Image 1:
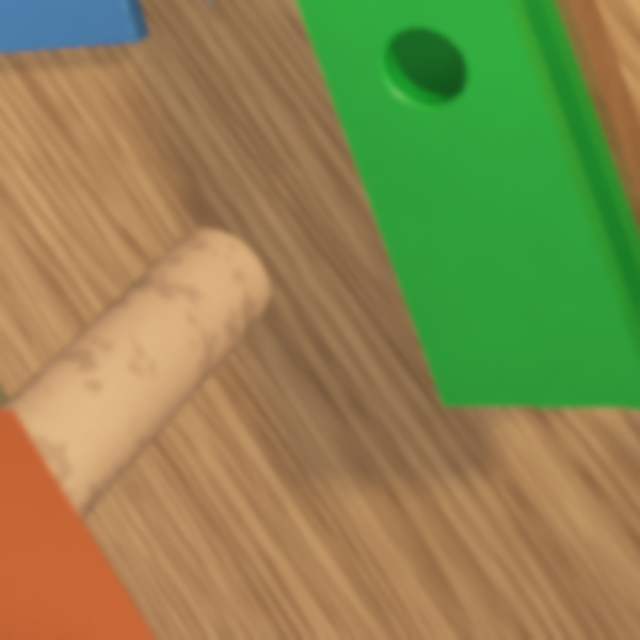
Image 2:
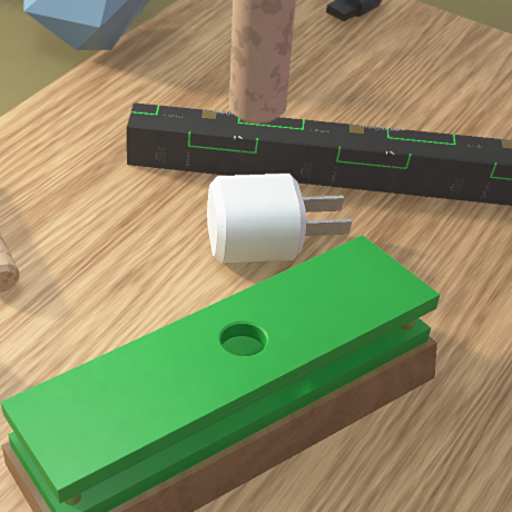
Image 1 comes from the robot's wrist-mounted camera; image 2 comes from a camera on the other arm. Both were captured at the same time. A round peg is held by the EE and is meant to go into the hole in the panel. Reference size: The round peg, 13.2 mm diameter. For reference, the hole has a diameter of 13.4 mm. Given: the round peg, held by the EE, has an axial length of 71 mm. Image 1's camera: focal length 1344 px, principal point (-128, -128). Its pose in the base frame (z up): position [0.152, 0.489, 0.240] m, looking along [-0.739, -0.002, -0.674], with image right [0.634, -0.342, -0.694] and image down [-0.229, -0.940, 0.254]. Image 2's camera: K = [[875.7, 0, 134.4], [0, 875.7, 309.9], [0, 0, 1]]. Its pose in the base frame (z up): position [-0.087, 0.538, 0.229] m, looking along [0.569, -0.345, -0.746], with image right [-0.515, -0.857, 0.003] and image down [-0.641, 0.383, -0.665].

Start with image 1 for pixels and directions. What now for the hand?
It's lined up and straight, so guide it straight in.
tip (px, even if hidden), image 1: (225, 272)
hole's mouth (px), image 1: (423, 68)
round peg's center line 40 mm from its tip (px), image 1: (56, 445)
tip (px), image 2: (257, 112)
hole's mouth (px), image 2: (243, 338)
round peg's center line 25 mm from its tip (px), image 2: (263, 9)
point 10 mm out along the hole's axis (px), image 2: (245, 313)
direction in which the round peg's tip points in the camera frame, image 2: [0.04, 0.72, 0.69]
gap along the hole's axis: 0.0753 m
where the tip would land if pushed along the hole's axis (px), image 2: (243, 338)
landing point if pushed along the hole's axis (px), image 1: (423, 68)
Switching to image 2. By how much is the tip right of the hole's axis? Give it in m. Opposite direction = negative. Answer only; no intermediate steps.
0.0001
